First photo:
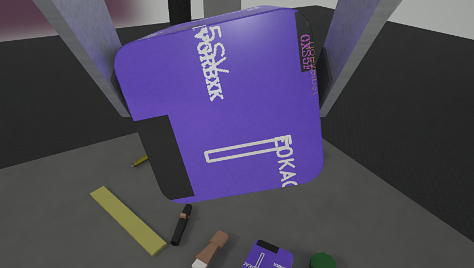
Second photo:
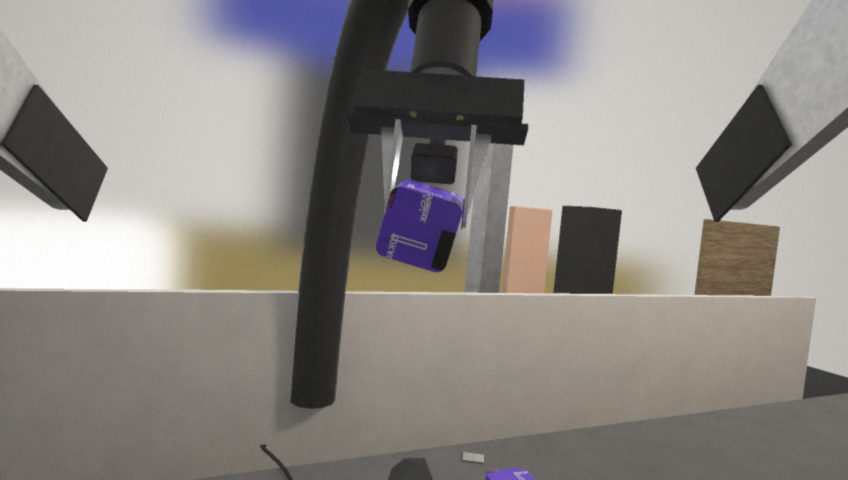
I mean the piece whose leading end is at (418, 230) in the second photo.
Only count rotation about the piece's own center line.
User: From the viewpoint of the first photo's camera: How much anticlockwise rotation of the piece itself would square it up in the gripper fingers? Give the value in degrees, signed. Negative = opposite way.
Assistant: -12
